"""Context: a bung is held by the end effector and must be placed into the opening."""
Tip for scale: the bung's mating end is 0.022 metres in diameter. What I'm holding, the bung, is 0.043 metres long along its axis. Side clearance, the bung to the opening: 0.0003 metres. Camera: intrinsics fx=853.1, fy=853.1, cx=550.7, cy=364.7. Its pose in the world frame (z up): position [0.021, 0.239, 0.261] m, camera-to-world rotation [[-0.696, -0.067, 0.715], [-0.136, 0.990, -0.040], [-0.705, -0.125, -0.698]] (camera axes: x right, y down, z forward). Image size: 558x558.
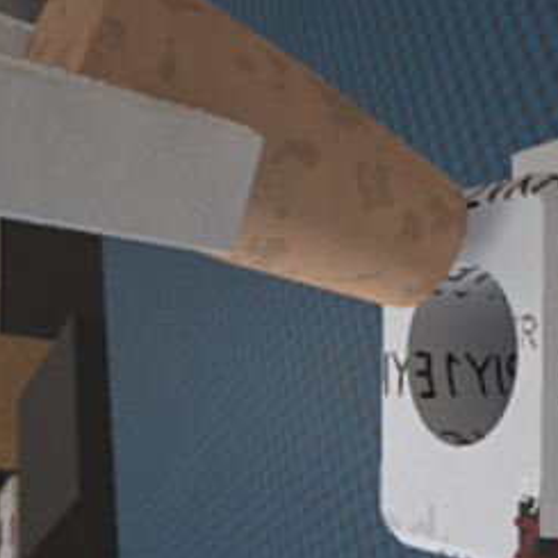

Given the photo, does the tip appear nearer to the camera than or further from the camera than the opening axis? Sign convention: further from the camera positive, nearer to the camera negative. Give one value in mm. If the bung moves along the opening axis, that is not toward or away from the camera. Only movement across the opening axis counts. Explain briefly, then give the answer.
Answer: Tip at (419, 242), opening at (457, 355)
Gap along the axis ≈ 3.7 mm
Pushed straight in, it lands at (443, 245)
Its miss has a component of 22.9 px further from the camera
Scale that way ≈ 4.79 px/mm
Offset = 22.9 / 4.79 = 4.8 mm
Final answer: 4.8
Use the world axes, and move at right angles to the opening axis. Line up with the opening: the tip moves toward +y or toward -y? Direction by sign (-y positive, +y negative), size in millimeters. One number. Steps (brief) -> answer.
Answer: Move toward the bottom of the picture ≈ 13.5 mm, along [0.04, 0.99, -0.11]
Move further from the camera ≈ -4.8 mm, along [1.00, -0.04, -0.01]
y: 13.5 × 0.99 + -4.8 × -0.04 = 13.6 mm
Final answer: -13.6
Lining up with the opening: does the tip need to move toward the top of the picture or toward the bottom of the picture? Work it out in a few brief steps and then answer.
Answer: Tip at (419, 242), opening at (457, 355)
Gap along the axis ≈ 3.7 mm
Pushed straight in, it lands at (443, 245)
Its miss has a component of 107.9 px toward the top of the picture
Scale that way ≈ 8.01 px/mm
Offset = 107.9 / 8.01 = 13.5 mm
Final answer: down
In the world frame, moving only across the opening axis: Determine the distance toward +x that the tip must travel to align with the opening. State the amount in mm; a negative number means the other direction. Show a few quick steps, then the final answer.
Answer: Move toward the bottom of the picture ≈ 13.5 mm, along [0.04, 0.99, -0.11]
Move further from the camera ≈ -4.8 mm, along [1.00, -0.04, -0.01]
x: 13.5 × 0.04 + -4.8 × 1.0 = -4.3 mm
Final answer: -4.3
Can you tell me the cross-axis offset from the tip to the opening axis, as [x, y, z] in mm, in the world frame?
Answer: [-4.2, 13.6, -1.4]
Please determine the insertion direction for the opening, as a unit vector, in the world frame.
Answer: [-0.01, -0.11, -0.99]
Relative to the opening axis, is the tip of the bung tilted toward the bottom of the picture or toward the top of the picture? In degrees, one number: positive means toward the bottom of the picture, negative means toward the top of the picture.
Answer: 16
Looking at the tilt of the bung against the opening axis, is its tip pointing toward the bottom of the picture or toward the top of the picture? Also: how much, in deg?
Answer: 16 degrees down
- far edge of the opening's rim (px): (406, 346)
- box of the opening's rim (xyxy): [406, 263, 517, 446]
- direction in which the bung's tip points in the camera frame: [0.65, 0.28, 0.70]
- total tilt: 16 degrees
